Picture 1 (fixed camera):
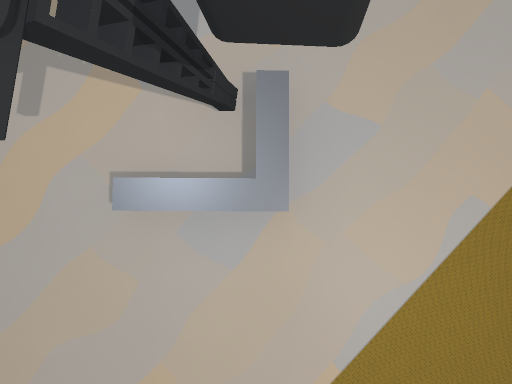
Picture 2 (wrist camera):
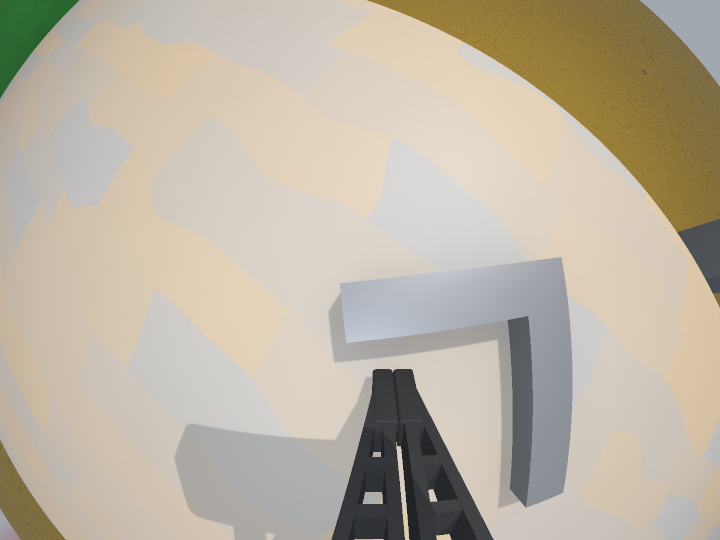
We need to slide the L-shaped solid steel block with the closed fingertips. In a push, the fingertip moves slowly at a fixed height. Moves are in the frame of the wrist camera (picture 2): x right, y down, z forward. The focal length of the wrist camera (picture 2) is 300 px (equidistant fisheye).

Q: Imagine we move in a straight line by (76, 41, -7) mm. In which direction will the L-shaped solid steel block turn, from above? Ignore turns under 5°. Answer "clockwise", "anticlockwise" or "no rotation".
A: anticlockwise
